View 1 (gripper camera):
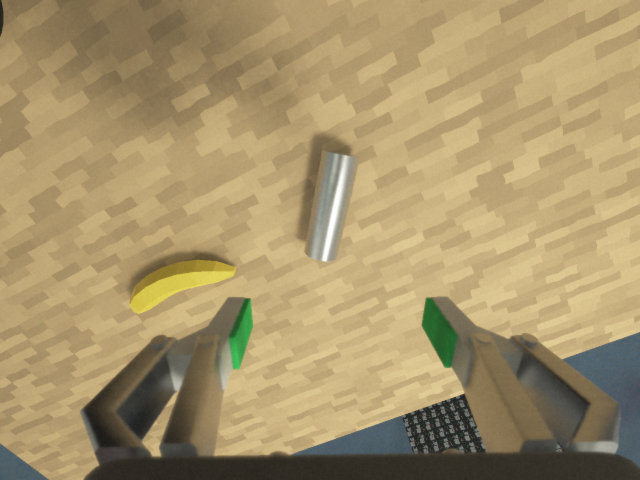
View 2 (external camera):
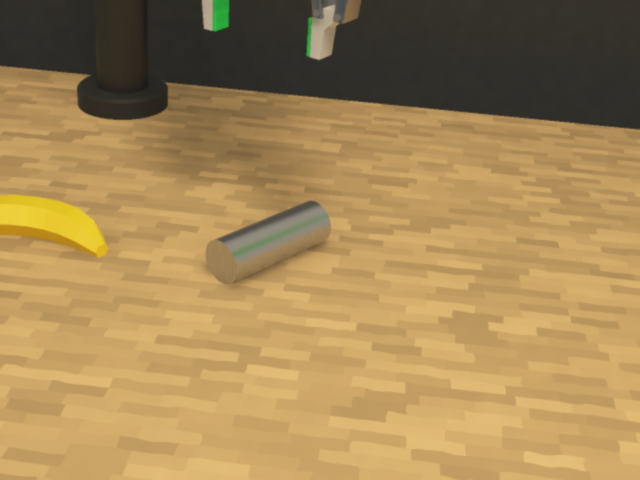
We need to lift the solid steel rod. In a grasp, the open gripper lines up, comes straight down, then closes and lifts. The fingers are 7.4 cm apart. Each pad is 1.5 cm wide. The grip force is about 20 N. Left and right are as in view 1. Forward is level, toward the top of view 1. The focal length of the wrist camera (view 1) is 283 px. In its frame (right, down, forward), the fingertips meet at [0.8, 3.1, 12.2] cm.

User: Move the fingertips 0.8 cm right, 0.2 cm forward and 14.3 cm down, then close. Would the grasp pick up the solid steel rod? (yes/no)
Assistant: no

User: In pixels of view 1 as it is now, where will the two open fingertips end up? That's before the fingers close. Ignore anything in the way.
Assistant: [293, 215] and [375, 216]

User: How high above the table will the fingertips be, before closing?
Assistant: 2.7 cm
